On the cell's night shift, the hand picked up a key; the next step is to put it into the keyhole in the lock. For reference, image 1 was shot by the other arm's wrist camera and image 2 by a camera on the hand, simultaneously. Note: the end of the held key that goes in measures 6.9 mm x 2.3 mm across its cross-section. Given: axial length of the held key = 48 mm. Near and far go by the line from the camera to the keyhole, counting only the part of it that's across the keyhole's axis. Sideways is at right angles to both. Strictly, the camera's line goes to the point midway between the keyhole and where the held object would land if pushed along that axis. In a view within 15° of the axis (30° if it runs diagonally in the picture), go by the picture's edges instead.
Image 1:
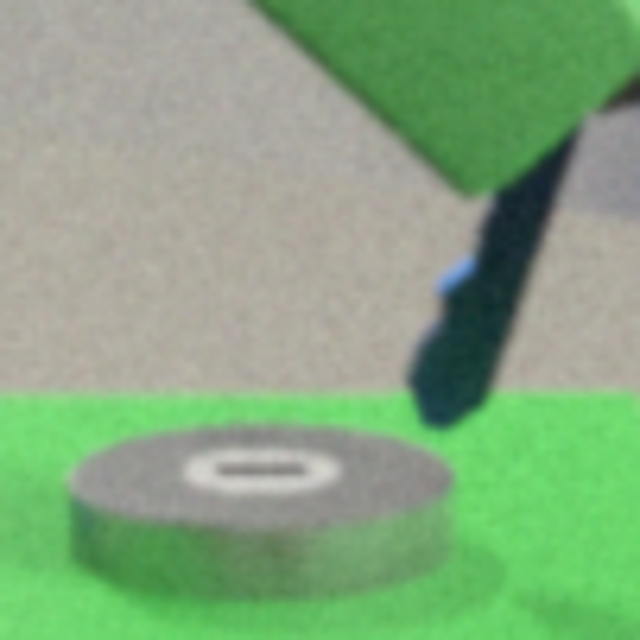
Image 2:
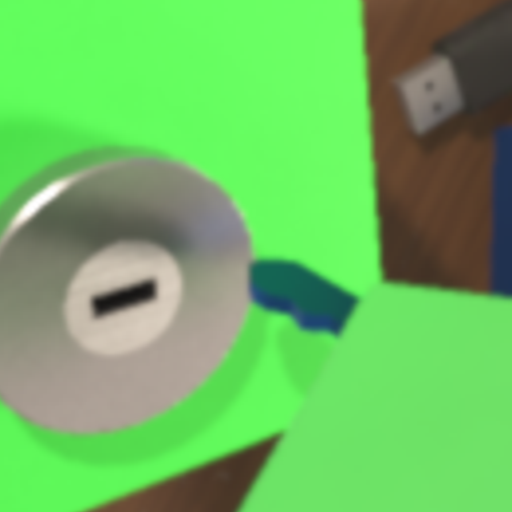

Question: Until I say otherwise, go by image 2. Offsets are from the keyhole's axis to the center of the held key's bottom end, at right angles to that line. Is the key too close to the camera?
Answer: No.

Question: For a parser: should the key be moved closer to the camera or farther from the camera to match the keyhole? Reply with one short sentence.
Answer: It should be moved closer to the camera.

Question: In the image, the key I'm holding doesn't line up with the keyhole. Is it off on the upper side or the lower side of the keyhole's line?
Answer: upper

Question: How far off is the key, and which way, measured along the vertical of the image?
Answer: 10.9 mm toward the top

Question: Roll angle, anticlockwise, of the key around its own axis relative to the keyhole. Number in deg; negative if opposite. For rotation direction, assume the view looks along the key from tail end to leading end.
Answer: 1

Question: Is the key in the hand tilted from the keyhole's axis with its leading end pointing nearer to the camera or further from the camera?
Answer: Nearer

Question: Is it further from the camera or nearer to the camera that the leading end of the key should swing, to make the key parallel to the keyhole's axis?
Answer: Further
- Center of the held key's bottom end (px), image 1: [433, 423]
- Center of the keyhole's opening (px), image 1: [261, 470]
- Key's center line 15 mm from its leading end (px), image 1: [492, 248]
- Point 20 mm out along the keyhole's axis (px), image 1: [262, 214]
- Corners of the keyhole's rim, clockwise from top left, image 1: [216, 466], [307, 465], [307, 475], [215, 475]
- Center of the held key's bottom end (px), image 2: [254, 269]
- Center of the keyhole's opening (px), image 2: [124, 297]
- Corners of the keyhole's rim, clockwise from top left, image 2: [89, 296], [155, 276], [158, 299], [92, 320]
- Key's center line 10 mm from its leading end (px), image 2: [315, 306]
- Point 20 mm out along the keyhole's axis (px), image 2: [198, 366]
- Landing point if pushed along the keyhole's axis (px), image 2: [240, 259]
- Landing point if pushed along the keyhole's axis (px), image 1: [431, 469]
